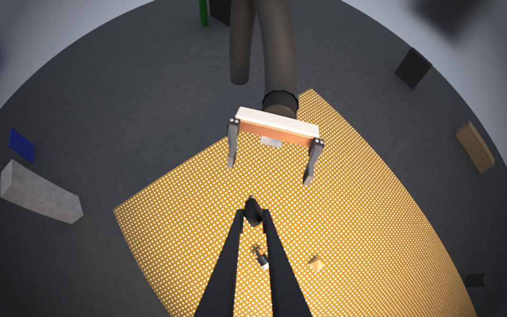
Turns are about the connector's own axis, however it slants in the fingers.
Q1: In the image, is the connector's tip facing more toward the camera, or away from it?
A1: away
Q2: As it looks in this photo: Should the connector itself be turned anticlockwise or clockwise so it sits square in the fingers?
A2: clockwise
